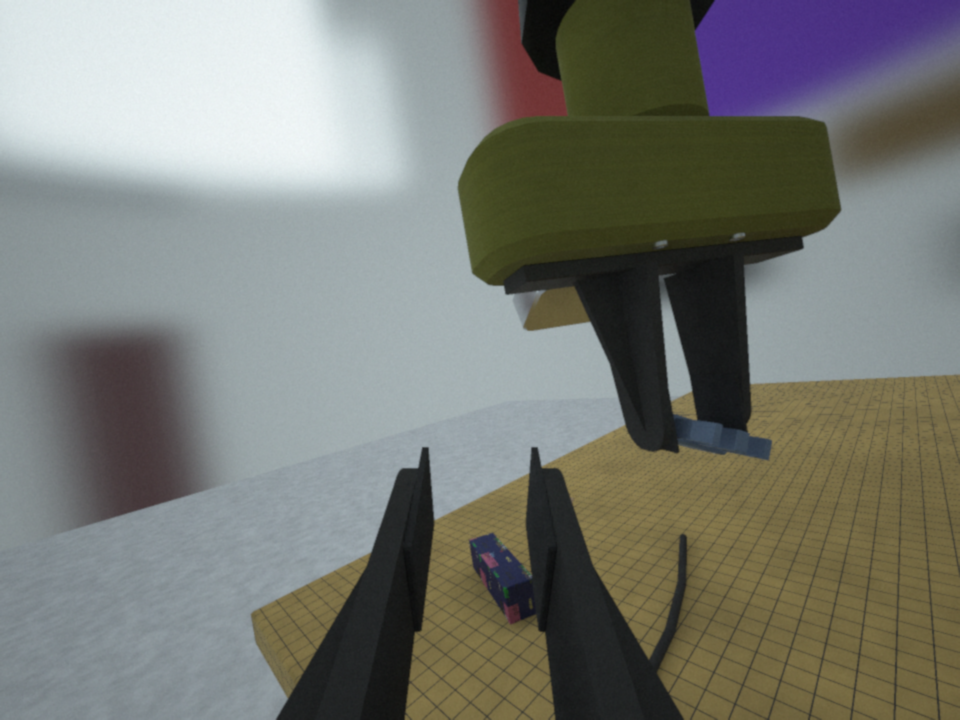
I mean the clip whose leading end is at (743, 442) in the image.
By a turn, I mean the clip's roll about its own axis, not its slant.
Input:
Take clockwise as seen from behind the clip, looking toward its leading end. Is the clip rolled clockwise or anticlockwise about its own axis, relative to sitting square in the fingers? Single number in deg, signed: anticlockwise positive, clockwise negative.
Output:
26
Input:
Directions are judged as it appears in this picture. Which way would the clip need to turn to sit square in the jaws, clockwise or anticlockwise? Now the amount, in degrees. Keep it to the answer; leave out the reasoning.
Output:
26° anticlockwise
